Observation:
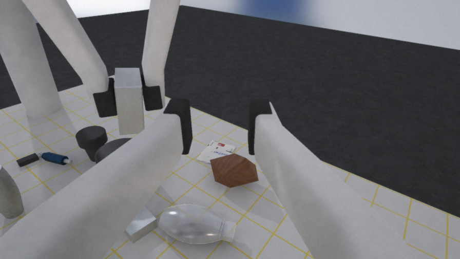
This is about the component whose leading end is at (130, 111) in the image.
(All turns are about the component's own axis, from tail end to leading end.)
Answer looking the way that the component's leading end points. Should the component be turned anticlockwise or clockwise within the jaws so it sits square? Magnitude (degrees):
6° clockwise

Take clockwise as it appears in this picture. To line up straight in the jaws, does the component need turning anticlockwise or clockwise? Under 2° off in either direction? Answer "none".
anticlockwise
